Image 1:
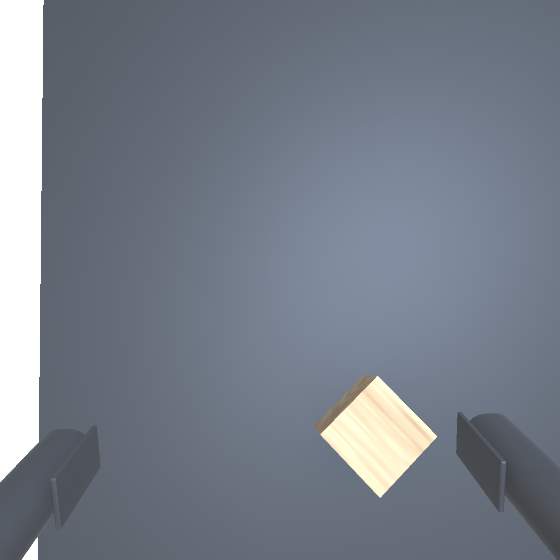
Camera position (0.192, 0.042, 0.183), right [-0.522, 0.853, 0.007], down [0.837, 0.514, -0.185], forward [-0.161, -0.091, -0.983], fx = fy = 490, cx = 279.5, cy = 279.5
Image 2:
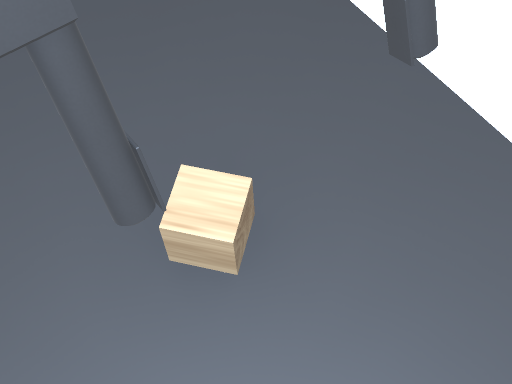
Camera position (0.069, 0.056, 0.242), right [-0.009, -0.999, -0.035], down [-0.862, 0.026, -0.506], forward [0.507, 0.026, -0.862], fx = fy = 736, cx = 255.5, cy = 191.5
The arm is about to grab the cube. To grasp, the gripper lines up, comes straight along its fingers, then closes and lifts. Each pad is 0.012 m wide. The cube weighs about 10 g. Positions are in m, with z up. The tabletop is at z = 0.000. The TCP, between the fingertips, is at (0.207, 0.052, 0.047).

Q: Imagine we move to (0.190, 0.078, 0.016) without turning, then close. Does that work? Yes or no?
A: Yes
